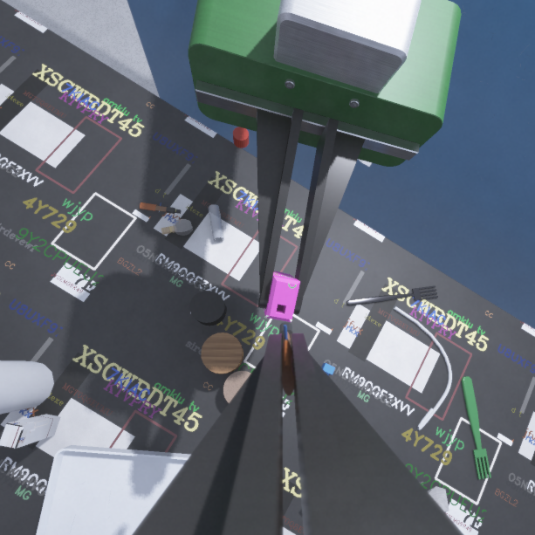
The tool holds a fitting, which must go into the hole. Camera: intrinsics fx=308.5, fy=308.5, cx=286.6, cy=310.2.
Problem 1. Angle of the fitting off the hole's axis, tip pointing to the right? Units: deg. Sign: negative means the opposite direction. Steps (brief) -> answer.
Tip at x=286, y=326
50 mm back along its center line: x=287, y=371
If it were straight, that would be at x=304, y=367
The difference has a component of 17.0 px to the left
At about 3.26 px/mm, that's 17.0 / 3.26 = 5.2 mm
Its back end leans asin(5.2 / 50) = 6° that way, so its tip points to the right
Answer: 6
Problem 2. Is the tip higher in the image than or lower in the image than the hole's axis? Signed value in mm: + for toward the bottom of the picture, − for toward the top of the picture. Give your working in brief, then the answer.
Tip at x=286, y=326, hole at x=281, y=309
Gap along the axis ≈ 21.0 mm
Pushed straight in, it lands at x=281, y=316
Its miss has a component of 7.0 px toward the bottom of the picture
Scale that way ≈ 1.86 px/mm
Offset = 7.0 / 1.86 = 3.8 mm
Answer: 3.8
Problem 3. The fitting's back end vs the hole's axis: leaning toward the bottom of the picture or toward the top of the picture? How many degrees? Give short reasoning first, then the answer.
Tip at x=286, y=326
50 mm back along its center line: x=287, y=371
If it were straight, that would be at x=304, y=367
The difference has a component of 3.8 px toward the bottom of the picture
At about 3.09 px/mm, that's 3.8 / 3.09 = 1.2 mm
Its back end leans asin(1.2 / 50) = 1° that way, so its tip points toward the top of the picture
Answer: 1 degree down
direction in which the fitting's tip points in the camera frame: [-0.01, -0.23, 0.97]
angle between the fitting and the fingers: 0 degrees
